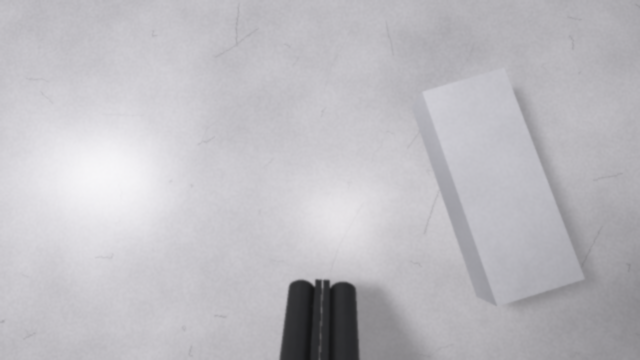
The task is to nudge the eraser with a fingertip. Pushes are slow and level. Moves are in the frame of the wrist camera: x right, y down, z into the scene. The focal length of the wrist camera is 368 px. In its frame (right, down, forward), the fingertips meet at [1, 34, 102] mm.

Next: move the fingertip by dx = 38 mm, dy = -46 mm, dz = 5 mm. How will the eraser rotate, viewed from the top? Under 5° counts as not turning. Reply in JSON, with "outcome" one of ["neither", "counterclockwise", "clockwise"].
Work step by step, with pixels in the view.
The push goes from [321, 301] to [453, 138].
In the view, it goes mostly up.
The center of mass is at [490, 184].
The push's line passes left of the center of mass.
Pushing up, left of the center of mass, turns it clockwise.
Answer: {"outcome": "clockwise"}

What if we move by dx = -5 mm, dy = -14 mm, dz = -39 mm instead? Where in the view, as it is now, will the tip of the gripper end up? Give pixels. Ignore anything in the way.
[294, 296]

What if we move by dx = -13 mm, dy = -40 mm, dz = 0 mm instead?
[273, 157]
